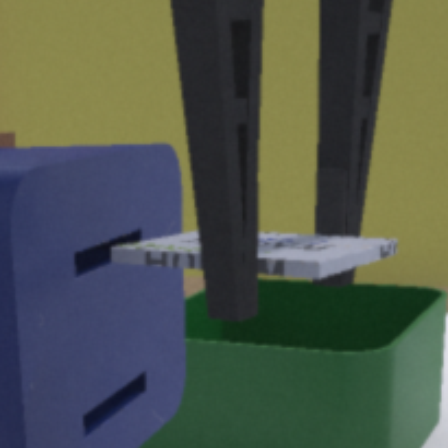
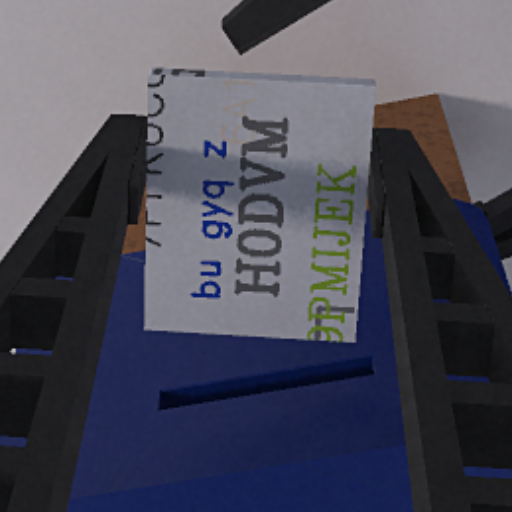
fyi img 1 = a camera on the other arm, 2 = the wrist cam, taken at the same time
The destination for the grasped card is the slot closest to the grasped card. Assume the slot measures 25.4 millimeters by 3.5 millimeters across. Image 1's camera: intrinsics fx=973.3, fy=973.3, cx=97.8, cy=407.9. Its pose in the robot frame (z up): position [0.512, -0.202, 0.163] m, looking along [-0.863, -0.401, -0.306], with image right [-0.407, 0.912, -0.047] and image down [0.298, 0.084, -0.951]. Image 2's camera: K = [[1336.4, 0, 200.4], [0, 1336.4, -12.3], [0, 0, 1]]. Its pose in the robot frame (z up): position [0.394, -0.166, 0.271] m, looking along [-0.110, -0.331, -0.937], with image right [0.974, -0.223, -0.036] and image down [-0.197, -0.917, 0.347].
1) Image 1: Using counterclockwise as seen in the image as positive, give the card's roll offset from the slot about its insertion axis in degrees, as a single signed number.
-1.5
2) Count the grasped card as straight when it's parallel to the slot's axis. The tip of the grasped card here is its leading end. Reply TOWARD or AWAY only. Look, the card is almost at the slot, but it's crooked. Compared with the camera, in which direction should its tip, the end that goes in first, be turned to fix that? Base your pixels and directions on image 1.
TOWARD
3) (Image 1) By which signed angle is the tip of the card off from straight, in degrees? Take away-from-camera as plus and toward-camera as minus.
+14.3°
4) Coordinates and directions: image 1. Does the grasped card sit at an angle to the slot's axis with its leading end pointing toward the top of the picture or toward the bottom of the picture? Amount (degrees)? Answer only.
2.2° up
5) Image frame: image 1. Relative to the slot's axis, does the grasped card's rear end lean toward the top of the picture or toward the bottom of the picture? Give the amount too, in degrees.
2.2° down
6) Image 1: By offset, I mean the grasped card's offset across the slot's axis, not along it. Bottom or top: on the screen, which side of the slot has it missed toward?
top
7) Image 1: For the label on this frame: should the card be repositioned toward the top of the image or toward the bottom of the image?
Bottom
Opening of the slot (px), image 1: (110, 252)
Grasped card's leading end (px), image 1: (159, 244)
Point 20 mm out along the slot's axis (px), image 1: (237, 254)
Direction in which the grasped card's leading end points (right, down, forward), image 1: [-0.78, -0.15, 0.61]
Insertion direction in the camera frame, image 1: [-0.91, -0.08, 0.40]
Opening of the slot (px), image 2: (265, 382)
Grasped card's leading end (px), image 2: (249, 331)
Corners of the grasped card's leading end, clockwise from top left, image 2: (146, 320), (354, 332), (355, 343), (144, 330)
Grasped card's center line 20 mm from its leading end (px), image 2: (256, 176)
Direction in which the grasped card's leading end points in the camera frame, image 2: [-0.03, 0.94, 0.35]
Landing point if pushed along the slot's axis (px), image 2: (263, 388)
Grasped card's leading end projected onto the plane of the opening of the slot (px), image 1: (111, 244)
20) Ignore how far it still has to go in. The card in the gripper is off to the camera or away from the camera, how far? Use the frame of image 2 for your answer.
To the camera, 1 mm.
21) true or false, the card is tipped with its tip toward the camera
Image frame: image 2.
false
